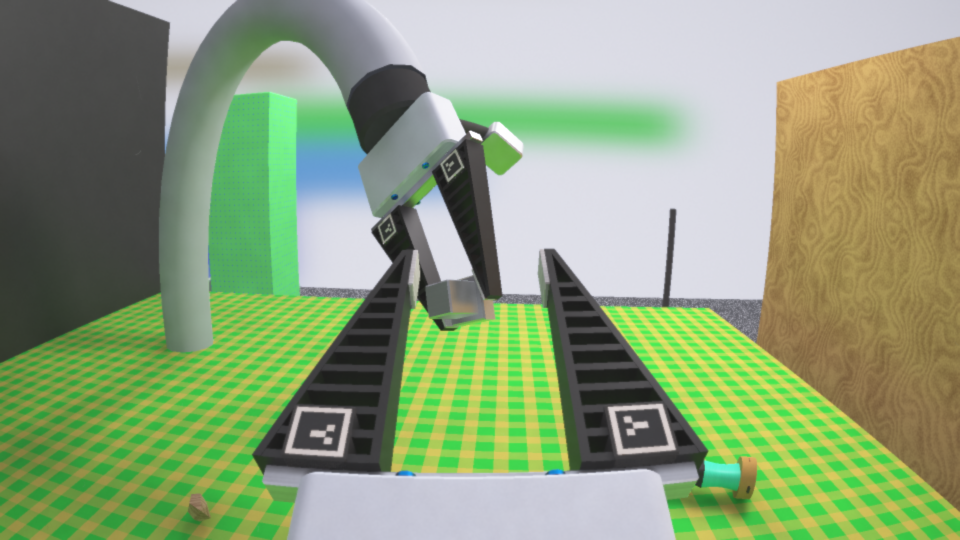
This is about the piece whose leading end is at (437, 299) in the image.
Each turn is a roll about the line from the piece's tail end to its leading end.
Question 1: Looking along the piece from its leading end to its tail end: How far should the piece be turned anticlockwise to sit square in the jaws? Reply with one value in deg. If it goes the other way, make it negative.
19
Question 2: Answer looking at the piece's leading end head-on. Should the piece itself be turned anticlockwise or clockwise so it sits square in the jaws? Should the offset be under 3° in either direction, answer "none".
anticlockwise
